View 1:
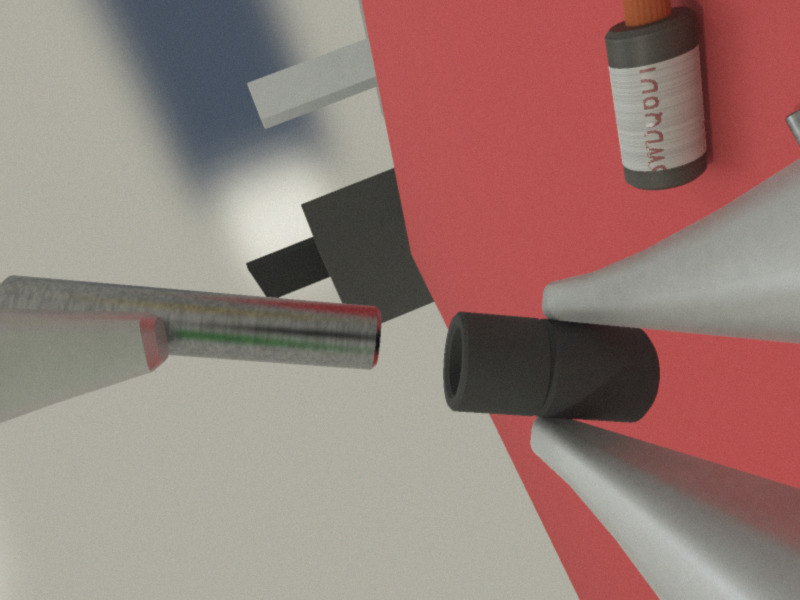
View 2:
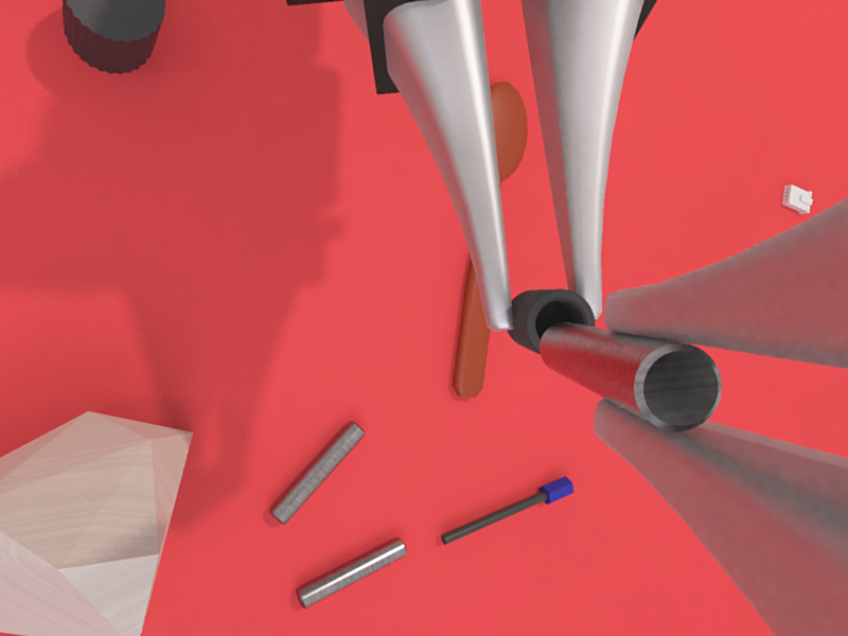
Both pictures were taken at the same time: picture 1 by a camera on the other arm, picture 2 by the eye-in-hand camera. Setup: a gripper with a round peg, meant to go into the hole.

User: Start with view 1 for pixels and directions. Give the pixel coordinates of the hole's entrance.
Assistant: (453,360)
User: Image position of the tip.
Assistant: (377,338)
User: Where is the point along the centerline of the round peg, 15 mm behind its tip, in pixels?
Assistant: (255,328)
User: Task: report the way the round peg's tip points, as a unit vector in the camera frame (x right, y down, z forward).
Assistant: [0.99, 0.09, 0.12]
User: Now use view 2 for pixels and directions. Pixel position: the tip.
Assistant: (564,347)
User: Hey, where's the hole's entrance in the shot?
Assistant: (560,324)
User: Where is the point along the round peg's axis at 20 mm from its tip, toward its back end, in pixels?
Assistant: (602,360)
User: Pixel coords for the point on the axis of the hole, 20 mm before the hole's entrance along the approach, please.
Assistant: (593,331)
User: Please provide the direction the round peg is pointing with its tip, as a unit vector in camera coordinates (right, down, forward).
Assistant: [-0.02, -0.04, 1.00]
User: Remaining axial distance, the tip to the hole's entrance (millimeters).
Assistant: 9.1 mm
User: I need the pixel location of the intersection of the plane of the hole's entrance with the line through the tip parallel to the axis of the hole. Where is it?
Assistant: (551,342)
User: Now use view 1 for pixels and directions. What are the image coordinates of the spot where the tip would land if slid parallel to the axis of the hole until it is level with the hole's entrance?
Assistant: (449,344)
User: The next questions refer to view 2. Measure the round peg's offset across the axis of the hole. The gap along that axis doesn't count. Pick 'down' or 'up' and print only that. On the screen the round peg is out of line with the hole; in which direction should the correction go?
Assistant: up
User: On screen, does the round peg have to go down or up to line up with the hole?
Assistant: Up
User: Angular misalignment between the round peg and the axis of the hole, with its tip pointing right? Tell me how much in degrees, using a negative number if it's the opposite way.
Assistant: 0.1
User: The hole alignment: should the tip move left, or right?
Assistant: right
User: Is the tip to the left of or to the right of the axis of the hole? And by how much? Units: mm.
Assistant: left, 1.5 mm
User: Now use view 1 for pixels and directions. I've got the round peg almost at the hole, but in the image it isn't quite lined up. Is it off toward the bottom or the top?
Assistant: top
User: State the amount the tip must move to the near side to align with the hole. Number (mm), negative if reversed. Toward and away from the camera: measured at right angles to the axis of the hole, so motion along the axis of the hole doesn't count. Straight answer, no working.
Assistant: 2.8
